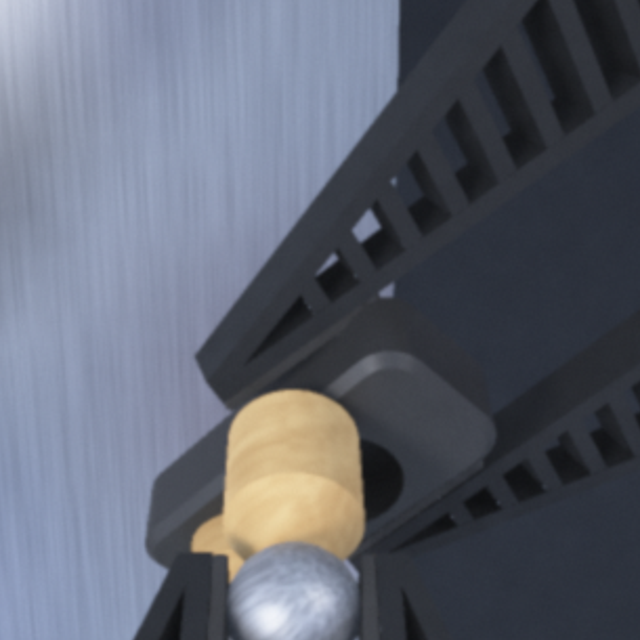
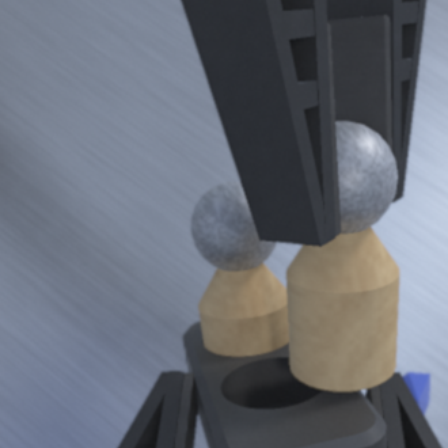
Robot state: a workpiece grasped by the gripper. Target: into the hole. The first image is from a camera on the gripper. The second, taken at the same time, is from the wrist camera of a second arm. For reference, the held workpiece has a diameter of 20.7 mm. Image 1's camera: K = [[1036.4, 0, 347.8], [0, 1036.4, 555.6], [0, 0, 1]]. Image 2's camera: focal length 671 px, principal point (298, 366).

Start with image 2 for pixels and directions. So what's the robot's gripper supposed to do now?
Tilt the workpiece's back end 3° left, pivoting on its leading end. Shift the workpiece 13.7 mm left and 0.9 mm closer to the camera. Then push it straight in.
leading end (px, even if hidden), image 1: (293, 441)
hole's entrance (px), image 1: (341, 483)
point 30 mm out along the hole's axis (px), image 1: (347, 623)
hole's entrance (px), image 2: (274, 381)
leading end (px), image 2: (342, 365)
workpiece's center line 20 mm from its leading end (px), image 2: (342, 269)
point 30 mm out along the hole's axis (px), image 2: (257, 232)
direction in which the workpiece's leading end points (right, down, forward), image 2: [0.04, 0.87, 0.49]
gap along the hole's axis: 1.7 mm
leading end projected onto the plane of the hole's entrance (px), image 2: (343, 373)
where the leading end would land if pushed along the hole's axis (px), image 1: (293, 434)
